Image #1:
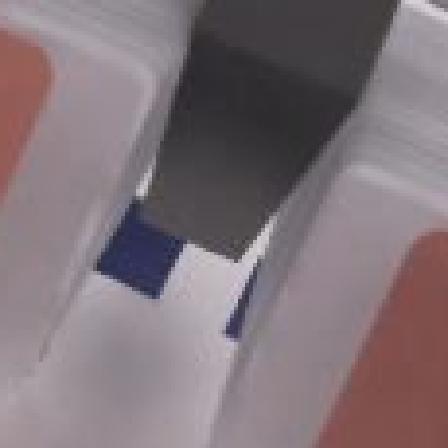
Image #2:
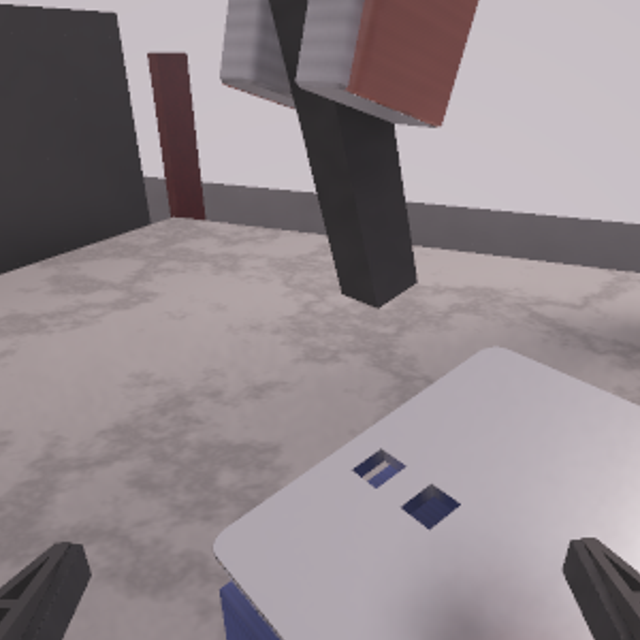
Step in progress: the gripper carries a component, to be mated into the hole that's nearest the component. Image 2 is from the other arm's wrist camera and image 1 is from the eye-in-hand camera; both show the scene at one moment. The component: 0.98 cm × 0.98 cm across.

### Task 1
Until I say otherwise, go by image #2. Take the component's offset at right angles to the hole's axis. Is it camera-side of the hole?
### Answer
No.
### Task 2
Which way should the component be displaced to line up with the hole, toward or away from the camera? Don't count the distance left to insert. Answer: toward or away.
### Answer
toward
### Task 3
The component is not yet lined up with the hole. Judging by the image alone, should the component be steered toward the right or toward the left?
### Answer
Toward the right
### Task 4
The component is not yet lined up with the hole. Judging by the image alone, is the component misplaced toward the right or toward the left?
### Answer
Toward the left
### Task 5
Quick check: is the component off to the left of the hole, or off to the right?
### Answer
It's off to the left.
